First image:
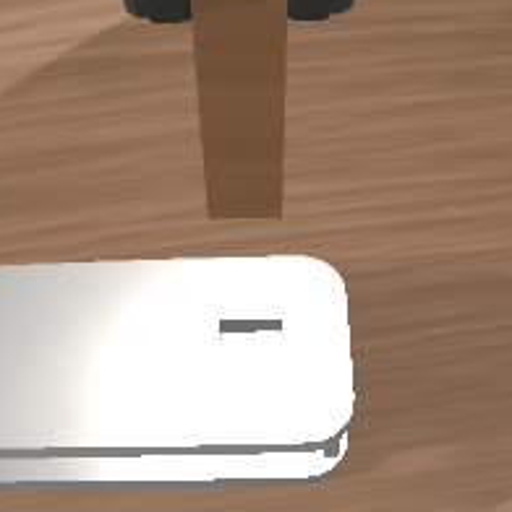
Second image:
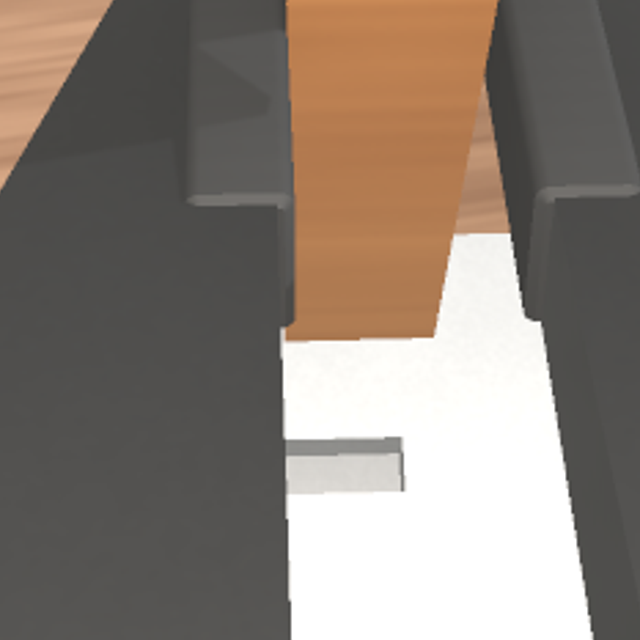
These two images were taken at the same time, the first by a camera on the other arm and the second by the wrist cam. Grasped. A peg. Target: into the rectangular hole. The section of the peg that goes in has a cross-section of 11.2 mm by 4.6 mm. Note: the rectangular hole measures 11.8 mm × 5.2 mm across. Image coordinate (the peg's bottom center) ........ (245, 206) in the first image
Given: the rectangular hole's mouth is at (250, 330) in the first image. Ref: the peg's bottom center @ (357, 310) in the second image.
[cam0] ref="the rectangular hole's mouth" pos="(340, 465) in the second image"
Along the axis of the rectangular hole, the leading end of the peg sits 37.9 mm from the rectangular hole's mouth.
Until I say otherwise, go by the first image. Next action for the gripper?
It's lined up and straight, so slide it straight in.
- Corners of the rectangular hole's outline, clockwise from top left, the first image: (219, 319), (281, 318), (282, 342), (219, 343)
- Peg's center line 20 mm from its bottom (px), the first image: (242, 117)
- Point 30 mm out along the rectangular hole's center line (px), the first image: (247, 237)
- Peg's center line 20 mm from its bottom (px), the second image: (368, 196)
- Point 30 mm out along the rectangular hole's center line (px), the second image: (352, 347)
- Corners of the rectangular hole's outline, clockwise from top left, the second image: (275, 440), (402, 436), (405, 491), (276, 495)
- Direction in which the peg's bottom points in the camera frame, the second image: [-0.02, 0.49, 0.87]
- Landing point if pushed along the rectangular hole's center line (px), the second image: (341, 466)
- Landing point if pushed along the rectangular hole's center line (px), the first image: (249, 330)

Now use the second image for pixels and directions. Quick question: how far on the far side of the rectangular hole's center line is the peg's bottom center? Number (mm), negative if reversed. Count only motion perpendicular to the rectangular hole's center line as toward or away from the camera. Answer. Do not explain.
-0.1

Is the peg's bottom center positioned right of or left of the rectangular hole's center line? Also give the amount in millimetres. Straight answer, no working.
0.1 mm right
